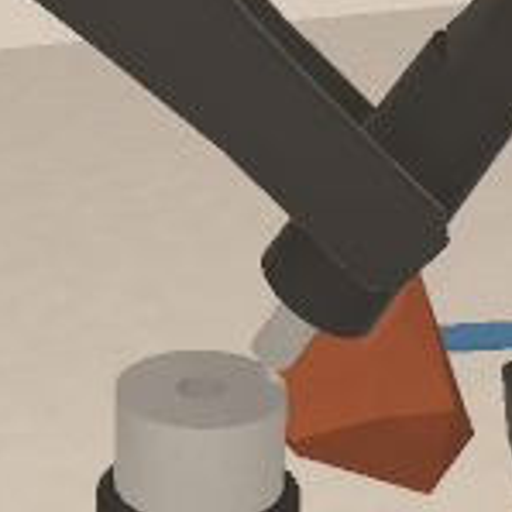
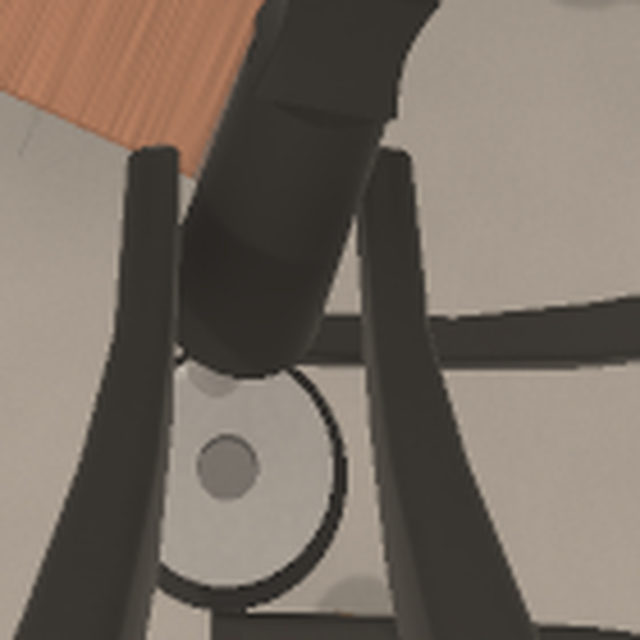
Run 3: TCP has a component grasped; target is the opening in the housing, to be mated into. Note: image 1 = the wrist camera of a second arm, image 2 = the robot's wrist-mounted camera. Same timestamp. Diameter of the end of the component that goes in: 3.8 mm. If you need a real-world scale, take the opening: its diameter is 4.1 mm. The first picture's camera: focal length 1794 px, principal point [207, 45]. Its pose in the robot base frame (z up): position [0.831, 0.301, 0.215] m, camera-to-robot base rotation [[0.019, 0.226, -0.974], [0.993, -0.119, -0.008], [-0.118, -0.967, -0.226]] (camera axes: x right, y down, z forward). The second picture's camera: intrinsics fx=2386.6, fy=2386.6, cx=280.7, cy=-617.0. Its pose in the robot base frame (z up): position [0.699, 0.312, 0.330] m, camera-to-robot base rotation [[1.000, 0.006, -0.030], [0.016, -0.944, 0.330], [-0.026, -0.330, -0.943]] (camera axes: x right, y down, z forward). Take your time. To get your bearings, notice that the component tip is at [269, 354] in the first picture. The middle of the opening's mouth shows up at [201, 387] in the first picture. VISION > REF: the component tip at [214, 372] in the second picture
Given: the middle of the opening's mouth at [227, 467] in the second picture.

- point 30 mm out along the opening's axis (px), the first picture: [209, 42]
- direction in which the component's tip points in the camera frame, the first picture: [-0.50, 0.76, 0.41]
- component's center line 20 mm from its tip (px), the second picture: [281, 187]
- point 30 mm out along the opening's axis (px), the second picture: [231, 438]
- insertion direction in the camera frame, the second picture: [-0.03, 0.46, 0.89]
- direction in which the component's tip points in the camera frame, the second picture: [-0.23, 0.81, 0.54]
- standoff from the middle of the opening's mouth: 2.6 mm
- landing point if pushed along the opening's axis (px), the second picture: [214, 376]
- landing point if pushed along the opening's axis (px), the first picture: [268, 382]

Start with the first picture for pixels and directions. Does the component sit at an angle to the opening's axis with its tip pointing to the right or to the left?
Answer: left

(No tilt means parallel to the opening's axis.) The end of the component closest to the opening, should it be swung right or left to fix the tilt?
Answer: It should be swung right.

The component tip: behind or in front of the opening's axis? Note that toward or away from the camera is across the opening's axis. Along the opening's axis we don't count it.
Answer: behind

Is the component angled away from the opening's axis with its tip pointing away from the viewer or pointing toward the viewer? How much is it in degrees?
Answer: away, 11°

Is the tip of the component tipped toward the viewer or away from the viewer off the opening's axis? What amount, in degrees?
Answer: away, 11°
